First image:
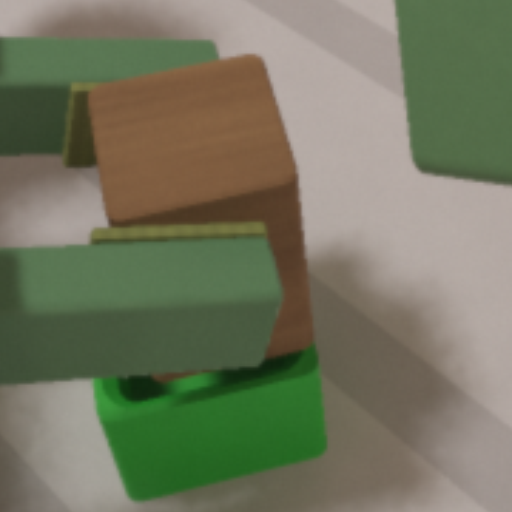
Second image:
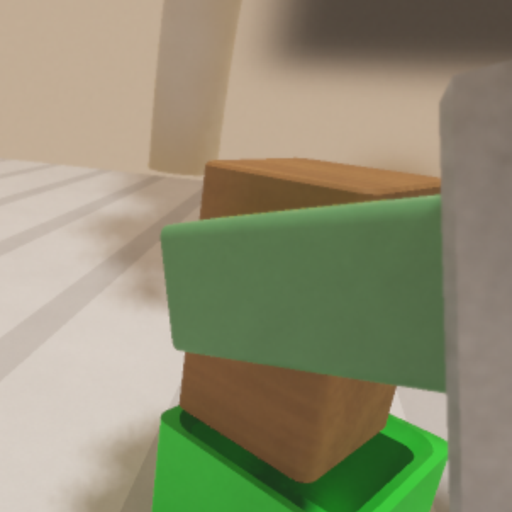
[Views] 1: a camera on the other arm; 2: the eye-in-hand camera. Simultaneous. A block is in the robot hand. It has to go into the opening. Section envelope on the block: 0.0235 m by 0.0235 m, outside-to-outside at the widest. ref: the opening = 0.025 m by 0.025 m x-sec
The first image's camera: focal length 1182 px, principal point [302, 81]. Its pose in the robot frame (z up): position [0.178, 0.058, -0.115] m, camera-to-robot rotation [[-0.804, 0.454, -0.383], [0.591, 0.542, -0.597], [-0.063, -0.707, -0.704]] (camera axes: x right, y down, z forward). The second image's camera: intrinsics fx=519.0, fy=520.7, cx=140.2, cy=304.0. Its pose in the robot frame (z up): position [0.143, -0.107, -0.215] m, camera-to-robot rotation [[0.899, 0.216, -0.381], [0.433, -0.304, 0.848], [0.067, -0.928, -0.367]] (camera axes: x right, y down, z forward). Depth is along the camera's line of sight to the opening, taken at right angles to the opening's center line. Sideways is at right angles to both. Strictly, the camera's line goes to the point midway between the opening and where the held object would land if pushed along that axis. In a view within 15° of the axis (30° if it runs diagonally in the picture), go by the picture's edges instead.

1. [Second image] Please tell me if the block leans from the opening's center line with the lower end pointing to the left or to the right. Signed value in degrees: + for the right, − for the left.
0

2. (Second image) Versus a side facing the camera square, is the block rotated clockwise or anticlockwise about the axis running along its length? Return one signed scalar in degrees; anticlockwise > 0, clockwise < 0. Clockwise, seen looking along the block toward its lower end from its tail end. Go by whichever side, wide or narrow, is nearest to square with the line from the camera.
-29

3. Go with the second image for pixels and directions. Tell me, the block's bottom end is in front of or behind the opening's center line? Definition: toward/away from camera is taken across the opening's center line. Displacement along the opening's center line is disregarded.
Behind

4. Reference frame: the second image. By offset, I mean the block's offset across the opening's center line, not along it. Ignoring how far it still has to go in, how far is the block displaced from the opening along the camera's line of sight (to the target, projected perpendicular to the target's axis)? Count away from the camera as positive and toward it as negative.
+2.2 mm

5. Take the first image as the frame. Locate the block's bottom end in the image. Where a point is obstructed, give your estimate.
[221, 299]

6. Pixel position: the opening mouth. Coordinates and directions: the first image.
[192, 305]

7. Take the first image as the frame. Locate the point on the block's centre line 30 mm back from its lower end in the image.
[195, 165]

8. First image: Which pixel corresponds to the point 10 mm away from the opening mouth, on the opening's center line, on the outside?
[183, 264]

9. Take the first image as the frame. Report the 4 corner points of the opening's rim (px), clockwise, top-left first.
[98, 257], [258, 222], [294, 357], [118, 399]

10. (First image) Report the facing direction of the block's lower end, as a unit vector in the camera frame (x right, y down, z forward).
[0.06, 0.71, 0.70]

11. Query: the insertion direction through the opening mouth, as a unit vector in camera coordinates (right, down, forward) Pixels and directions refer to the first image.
[0.06, 0.71, 0.70]

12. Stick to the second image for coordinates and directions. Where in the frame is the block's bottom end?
[280, 415]

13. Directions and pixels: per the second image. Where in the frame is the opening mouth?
[303, 430]

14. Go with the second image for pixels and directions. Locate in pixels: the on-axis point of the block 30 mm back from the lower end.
[318, 223]

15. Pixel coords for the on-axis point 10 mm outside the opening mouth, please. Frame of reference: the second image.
[316, 370]

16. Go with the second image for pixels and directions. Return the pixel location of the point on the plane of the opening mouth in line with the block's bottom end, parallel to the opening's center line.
[280, 416]

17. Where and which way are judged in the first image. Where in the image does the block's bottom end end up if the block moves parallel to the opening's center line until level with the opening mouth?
[221, 300]

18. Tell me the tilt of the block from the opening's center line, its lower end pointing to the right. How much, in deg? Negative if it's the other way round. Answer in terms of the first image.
0
